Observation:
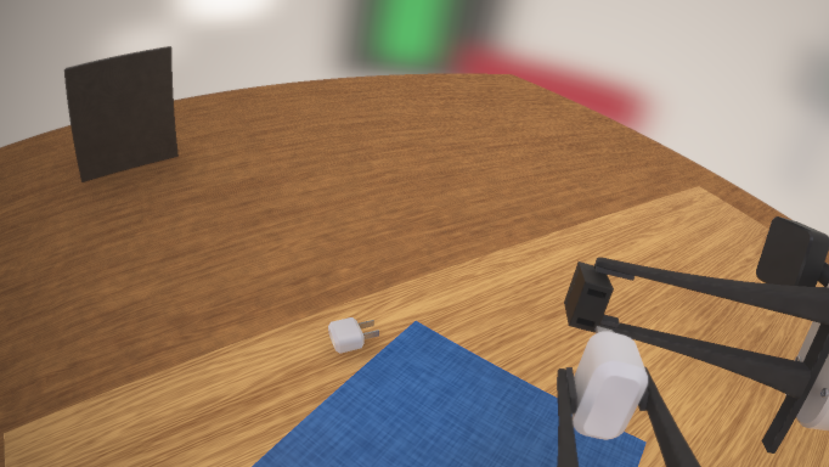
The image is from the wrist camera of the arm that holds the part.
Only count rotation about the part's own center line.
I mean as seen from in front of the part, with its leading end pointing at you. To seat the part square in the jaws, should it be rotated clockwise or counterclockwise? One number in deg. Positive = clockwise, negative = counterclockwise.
16.8

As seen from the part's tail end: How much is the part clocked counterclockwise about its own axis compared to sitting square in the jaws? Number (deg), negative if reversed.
-16.8

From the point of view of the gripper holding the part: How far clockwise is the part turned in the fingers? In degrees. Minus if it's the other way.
16.8
